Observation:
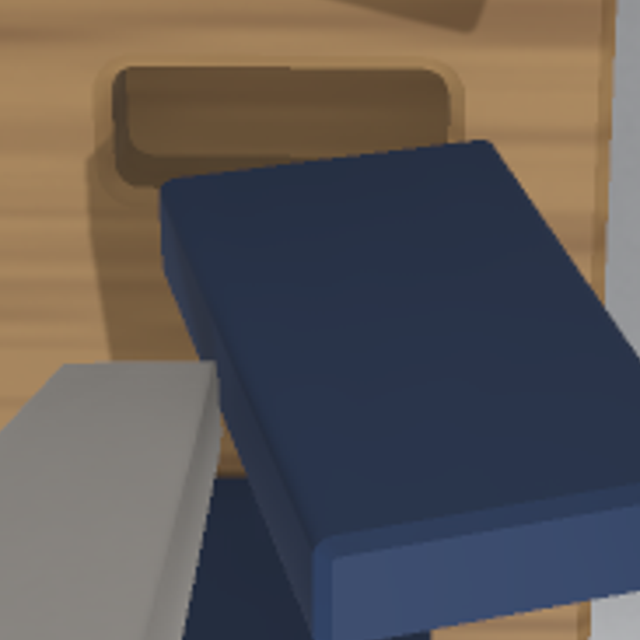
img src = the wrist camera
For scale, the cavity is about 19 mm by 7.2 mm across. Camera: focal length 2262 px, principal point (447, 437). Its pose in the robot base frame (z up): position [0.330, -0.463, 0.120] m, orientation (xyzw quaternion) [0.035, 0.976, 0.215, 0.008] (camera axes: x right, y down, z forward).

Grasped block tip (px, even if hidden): (327, 203)
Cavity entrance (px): (279, 133)
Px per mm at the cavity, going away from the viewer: 17.0
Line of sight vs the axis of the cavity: 18 deg
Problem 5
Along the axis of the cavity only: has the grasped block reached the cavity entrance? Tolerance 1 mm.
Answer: No
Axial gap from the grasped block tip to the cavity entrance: 11.7 mm
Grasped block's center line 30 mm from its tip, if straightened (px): (290, 450)
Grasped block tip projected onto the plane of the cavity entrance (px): (337, 135)
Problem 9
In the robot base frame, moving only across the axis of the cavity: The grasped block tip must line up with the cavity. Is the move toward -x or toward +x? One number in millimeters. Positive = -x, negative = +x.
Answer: -3.2
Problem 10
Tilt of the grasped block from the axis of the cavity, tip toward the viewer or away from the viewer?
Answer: Toward
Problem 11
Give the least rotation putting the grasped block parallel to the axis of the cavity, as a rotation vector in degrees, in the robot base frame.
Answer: [12, 17, 0]
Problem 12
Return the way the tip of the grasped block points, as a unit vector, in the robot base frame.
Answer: [0.29, -0.21, -0.93]
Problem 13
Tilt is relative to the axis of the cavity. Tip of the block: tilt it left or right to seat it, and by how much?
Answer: Right by 20°
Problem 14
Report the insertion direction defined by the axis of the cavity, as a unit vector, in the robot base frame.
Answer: [0.00, 0.00, -1.00]
